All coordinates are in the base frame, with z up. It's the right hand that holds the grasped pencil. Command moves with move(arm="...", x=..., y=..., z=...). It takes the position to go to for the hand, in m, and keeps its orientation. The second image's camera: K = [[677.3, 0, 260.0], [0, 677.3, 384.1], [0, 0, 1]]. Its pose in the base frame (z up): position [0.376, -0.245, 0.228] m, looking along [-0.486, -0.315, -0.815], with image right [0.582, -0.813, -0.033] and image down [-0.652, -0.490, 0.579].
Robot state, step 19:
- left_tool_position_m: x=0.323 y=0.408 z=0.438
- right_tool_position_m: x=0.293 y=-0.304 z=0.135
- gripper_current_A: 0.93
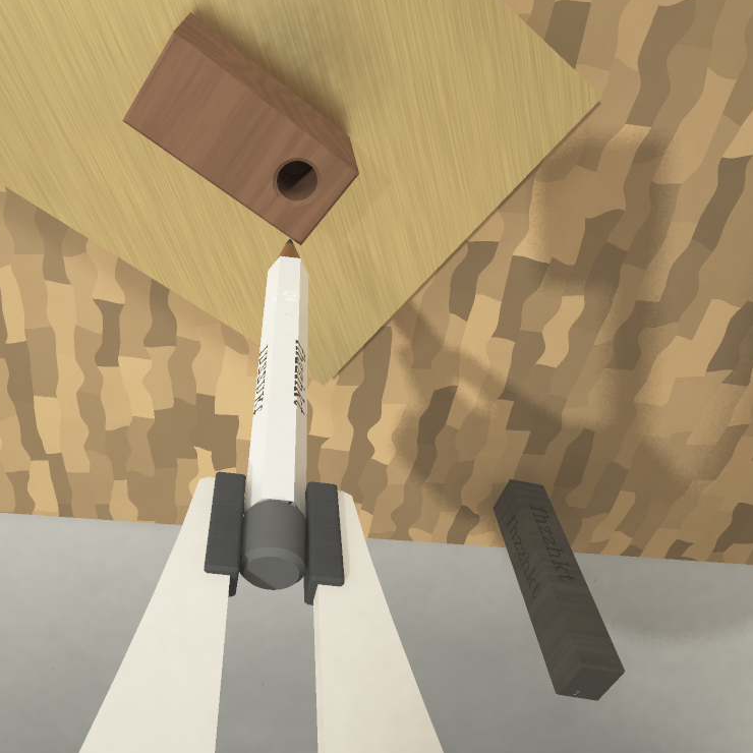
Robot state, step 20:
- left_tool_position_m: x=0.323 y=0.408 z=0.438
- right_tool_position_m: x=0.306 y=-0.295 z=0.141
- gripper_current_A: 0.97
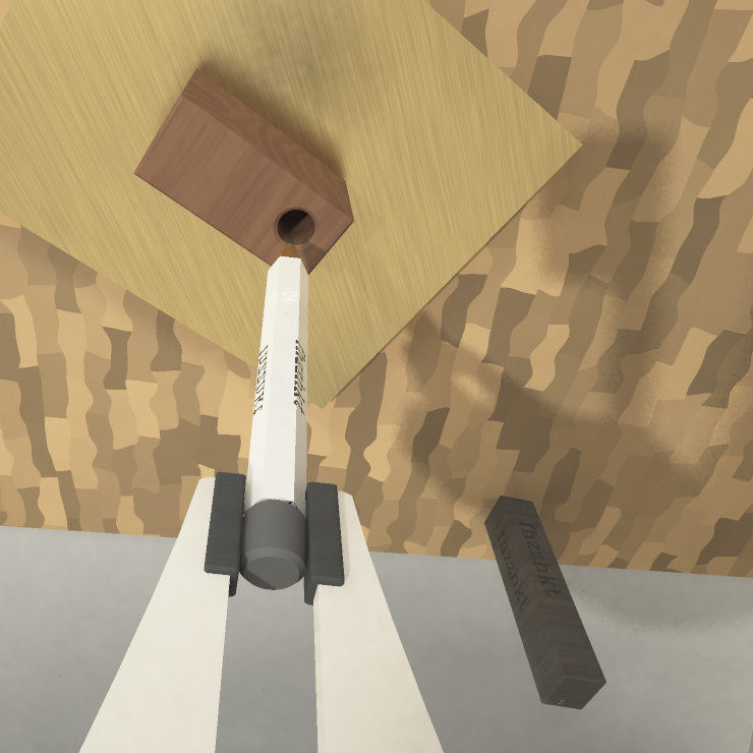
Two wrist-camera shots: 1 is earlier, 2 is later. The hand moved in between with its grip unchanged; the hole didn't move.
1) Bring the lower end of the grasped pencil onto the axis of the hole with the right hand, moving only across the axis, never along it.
move(arm="right", x=0.307, y=-0.297, z=0.141)
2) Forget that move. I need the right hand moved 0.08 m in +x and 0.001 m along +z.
move(arm="right", x=0.386, y=-0.295, z=0.142)
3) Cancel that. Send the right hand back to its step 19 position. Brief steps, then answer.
Now at x=0.306 y=-0.295 z=0.141
Move by x=-0.013 y=-0.009 z=-0.006
x: 0.306 - 0.013 = 0.293
y: -0.295 - 0.009 = -0.304
z: 0.141 - 0.006 = 0.135
So: move(arm="right", x=0.293, y=-0.304, z=0.135)
